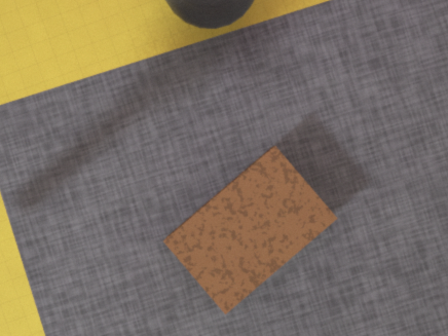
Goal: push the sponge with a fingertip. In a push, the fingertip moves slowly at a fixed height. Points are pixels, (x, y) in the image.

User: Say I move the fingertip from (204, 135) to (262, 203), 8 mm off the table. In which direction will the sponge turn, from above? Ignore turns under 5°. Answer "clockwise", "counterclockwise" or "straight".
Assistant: clockwise
